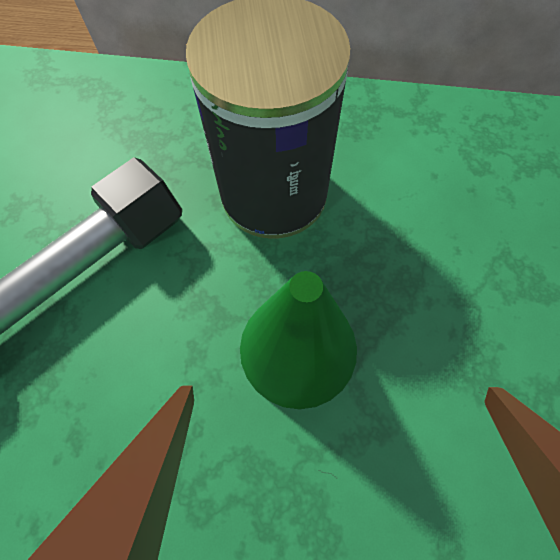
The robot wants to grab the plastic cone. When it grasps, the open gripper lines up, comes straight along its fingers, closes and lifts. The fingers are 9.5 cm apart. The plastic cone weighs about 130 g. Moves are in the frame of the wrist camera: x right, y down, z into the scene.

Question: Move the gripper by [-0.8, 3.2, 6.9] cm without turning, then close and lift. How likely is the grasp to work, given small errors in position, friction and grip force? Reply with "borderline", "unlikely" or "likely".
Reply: unlikely

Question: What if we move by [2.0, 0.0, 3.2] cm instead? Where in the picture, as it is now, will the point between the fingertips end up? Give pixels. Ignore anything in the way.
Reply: [376, 371]

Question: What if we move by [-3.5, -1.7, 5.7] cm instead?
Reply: [247, 322]
